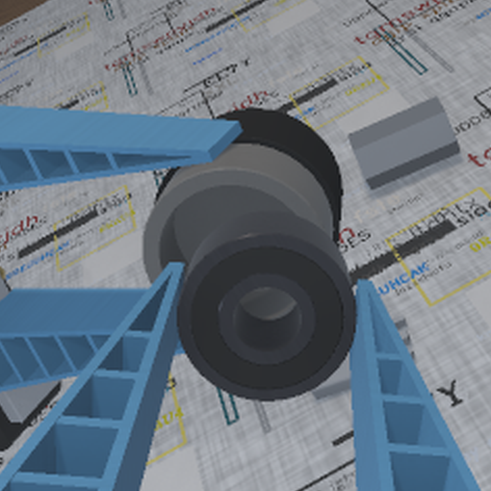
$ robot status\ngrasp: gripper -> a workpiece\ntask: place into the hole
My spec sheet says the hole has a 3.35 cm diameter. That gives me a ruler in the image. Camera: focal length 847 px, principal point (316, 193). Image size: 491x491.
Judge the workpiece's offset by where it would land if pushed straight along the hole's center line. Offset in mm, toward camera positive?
2.8 mm

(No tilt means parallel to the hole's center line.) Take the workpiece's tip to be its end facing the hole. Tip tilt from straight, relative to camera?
9° away from the camera.

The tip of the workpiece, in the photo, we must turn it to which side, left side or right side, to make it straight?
right

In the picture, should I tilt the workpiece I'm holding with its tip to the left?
No

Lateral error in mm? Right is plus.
8.5 mm

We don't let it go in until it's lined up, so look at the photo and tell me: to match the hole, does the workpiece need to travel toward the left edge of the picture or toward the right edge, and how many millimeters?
Toward the left edge, 8.5 mm
